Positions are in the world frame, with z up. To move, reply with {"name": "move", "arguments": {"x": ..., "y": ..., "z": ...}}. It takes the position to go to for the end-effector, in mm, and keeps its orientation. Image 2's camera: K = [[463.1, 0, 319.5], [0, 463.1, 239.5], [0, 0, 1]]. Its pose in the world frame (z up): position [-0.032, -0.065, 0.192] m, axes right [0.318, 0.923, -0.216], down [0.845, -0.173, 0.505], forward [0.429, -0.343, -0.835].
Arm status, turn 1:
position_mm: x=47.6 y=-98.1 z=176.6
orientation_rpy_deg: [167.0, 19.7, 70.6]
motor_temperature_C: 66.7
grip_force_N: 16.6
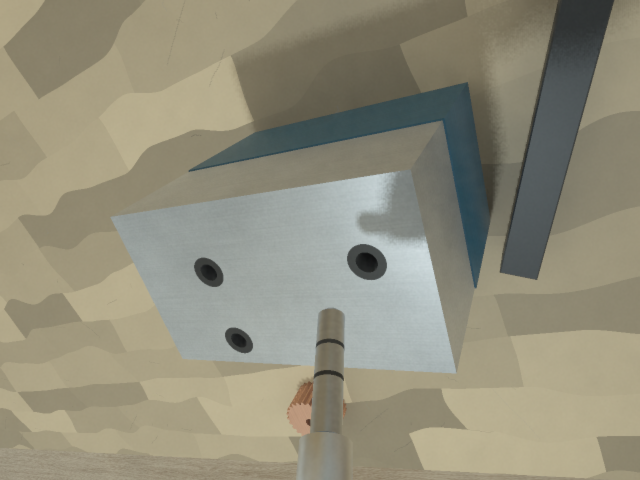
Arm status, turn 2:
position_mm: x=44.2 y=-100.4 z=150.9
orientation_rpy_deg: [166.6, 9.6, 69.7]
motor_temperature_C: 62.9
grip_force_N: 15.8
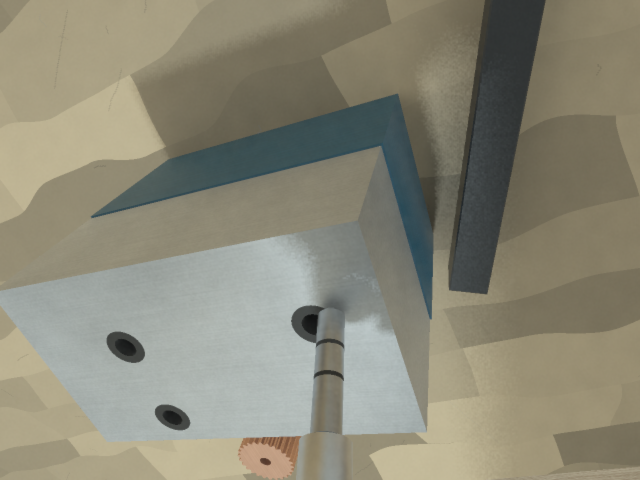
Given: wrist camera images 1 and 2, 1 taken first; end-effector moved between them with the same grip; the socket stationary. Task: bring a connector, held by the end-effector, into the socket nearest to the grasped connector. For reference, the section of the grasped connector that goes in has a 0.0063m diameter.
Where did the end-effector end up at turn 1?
x=47.6 y=-98.1 z=176.6
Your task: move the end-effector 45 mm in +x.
{"name": "move", "arguments": {"x": 89.2, "y": -100.4, "z": 150.9}}
